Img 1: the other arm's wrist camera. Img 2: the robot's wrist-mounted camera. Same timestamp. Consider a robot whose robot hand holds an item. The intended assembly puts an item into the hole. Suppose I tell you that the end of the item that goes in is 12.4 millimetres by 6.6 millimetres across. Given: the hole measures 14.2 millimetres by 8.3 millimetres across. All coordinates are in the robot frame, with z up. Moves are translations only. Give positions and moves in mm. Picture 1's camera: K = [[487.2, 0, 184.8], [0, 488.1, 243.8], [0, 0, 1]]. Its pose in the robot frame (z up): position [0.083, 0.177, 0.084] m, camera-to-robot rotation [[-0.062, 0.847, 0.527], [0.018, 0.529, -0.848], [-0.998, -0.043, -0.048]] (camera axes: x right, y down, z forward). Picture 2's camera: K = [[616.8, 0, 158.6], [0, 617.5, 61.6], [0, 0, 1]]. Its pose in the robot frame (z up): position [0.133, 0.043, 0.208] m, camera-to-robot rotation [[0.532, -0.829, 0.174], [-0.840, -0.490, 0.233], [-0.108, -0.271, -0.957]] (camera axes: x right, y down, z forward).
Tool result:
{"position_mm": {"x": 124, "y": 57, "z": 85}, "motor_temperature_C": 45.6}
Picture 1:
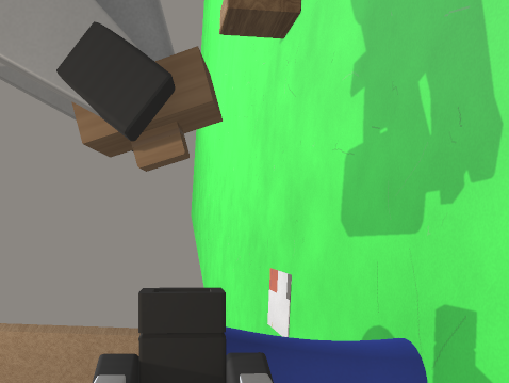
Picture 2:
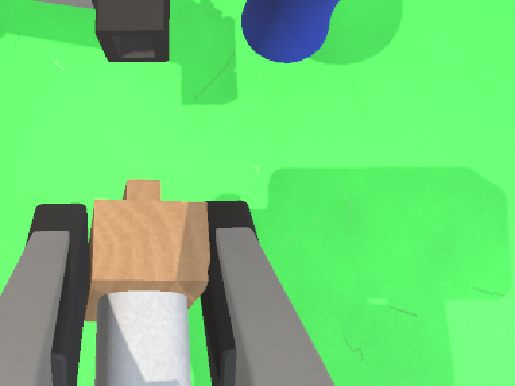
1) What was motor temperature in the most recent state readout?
45.6 C
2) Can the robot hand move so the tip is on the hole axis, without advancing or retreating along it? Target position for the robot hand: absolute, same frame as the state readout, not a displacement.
{"x": 122, "y": 59, "z": 81}
